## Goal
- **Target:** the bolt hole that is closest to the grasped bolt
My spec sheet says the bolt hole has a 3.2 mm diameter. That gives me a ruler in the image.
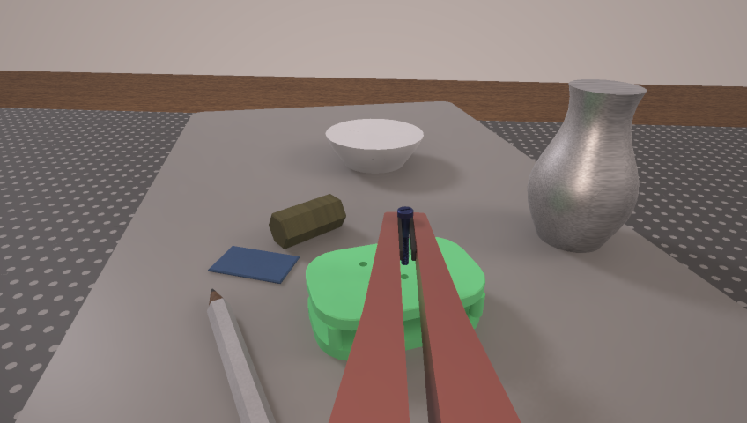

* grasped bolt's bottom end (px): [404, 263]
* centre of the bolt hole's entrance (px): [404, 276]
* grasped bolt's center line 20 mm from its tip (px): [405, 215]
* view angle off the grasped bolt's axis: 56°
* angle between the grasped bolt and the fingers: 92°
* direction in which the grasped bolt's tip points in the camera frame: [0.03, 0.89, 0.45]
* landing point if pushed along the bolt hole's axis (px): [404, 275]

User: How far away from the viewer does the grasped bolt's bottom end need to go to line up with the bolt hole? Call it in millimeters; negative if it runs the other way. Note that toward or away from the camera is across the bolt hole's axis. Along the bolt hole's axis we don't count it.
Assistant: -0.9

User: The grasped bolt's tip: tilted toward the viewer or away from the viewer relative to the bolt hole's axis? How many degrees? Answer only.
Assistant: toward, 1°

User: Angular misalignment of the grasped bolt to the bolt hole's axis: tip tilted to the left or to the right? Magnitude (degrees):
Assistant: right, 2°

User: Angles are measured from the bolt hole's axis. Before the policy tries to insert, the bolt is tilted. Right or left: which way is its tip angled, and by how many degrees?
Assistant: Right, 2 degrees
